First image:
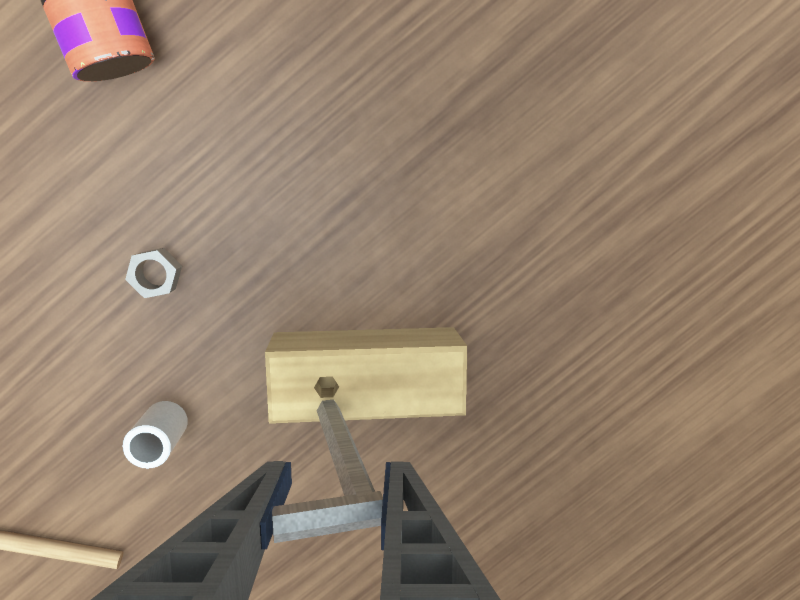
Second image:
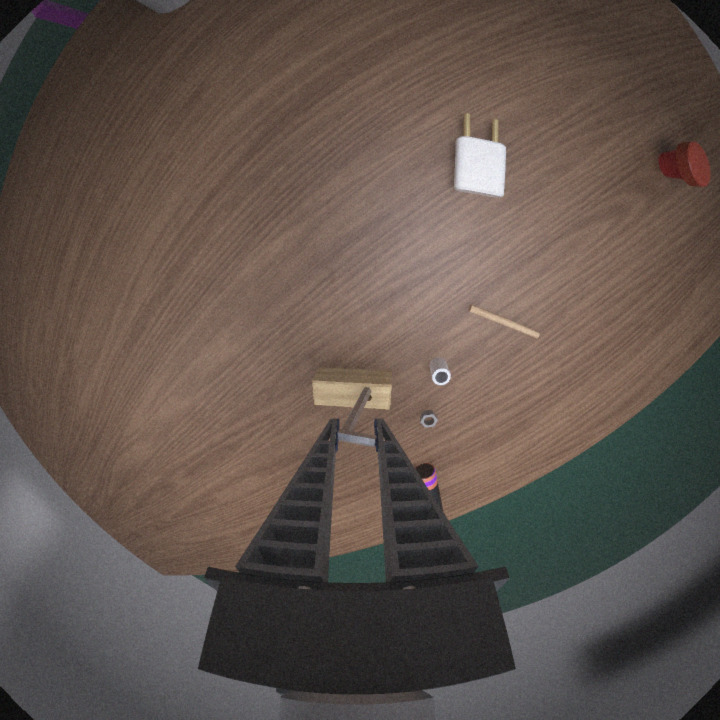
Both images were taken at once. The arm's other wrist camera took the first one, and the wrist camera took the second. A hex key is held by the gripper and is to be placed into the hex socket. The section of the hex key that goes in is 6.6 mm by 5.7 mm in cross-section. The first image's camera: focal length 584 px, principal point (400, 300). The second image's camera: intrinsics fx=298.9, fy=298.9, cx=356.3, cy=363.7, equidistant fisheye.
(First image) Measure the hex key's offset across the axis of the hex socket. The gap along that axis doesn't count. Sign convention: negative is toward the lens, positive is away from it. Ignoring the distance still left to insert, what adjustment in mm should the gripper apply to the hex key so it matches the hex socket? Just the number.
-6.2
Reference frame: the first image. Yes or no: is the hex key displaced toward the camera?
No
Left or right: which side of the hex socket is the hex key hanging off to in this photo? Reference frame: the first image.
right
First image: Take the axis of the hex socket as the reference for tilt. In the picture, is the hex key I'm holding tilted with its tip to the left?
Yes
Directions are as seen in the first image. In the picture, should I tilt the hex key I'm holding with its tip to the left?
No
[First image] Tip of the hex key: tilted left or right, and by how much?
Left by 10°
